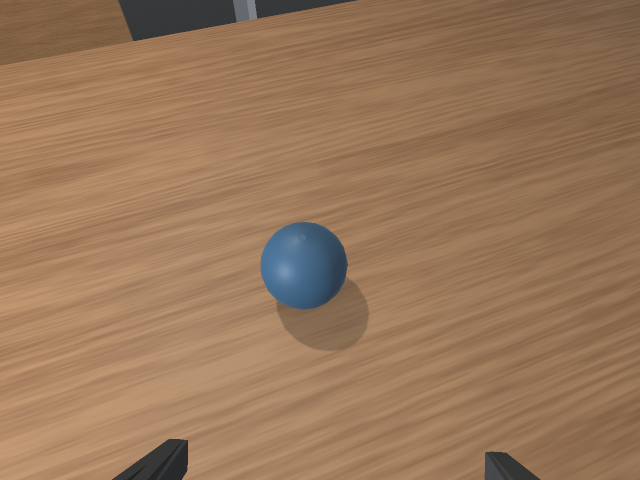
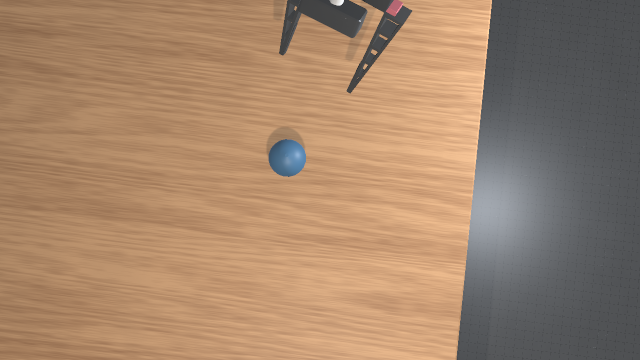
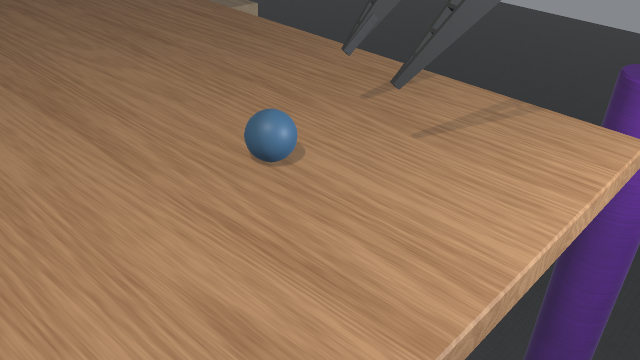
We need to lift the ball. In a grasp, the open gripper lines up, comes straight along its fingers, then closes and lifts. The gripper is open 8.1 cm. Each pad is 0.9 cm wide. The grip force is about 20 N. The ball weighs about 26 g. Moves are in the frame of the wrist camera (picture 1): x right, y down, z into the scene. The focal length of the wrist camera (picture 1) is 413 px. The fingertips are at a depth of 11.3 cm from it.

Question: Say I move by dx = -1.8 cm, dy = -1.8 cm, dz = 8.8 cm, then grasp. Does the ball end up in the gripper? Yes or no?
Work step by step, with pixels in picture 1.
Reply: Open fingertips: [209, 324] and [375, 328]
Their height above the table: 0.8 cm
Way in: clear.
Between the pads: nothing. They close 0.4 cm to the side of it.
Answer: No
